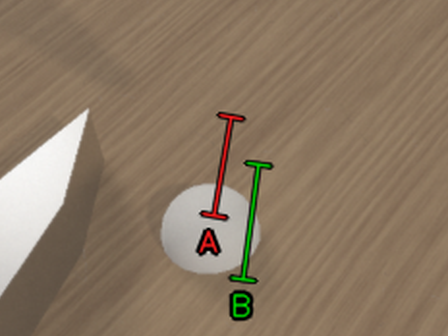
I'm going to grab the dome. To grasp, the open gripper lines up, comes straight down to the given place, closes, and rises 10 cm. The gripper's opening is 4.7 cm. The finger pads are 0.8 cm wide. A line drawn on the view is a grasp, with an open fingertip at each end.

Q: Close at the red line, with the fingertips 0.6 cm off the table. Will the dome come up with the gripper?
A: No.
